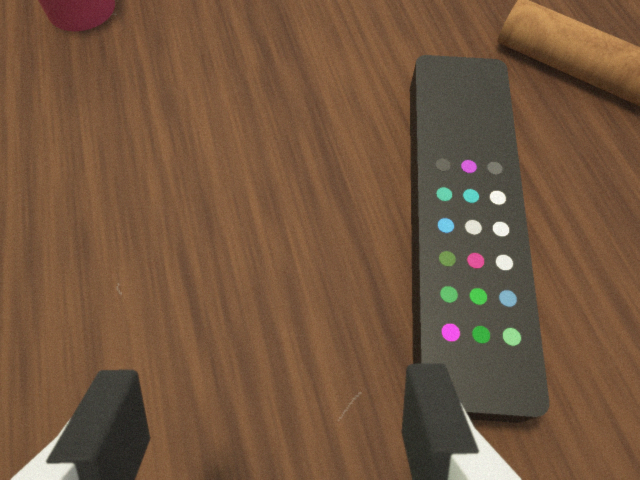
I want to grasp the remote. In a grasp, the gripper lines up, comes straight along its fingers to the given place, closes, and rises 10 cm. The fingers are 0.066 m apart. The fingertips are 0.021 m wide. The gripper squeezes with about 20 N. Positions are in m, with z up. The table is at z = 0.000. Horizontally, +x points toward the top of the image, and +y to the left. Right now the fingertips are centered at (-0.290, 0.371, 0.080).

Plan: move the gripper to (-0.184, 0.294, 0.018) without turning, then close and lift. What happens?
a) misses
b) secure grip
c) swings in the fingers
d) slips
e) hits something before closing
b

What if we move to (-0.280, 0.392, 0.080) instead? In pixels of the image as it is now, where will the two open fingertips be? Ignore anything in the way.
(71, 366) and (322, 361)

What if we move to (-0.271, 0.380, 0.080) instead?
(122, 331) and (365, 327)
